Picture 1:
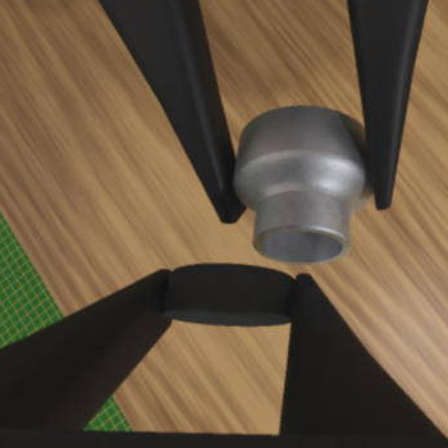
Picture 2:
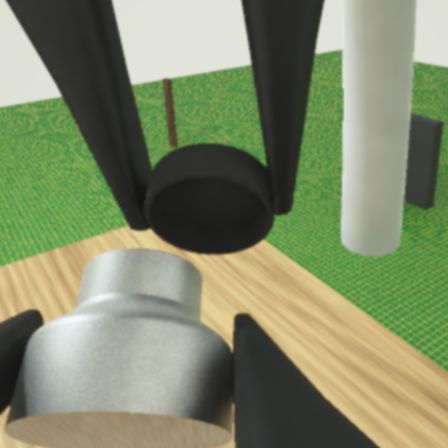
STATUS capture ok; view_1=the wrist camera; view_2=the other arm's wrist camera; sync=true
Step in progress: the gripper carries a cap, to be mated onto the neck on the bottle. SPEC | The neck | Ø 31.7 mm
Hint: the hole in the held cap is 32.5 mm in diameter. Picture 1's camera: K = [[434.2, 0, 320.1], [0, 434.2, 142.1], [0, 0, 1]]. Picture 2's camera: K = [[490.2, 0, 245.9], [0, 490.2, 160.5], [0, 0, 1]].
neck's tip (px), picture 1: [301, 248]
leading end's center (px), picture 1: [234, 278]
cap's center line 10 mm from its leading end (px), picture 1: [229, 314]
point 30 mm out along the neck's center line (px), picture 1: [298, 350]
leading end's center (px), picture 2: [209, 218]
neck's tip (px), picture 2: [144, 275]
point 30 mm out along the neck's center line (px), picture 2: [157, 186]
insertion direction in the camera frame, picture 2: [0.00, 0.77, -0.63]
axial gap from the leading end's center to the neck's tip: 12.0 mm
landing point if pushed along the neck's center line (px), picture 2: [207, 258]
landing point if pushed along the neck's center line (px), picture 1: [239, 239]

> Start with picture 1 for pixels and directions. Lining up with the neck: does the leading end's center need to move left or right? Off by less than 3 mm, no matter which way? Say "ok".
right

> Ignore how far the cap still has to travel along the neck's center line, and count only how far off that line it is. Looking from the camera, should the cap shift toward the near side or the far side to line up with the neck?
Far side

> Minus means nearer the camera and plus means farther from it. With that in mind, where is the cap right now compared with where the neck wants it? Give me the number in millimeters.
-4.2 mm

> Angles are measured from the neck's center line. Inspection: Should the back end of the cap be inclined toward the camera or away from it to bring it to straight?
The back end should be inclined 6° toward the camera.
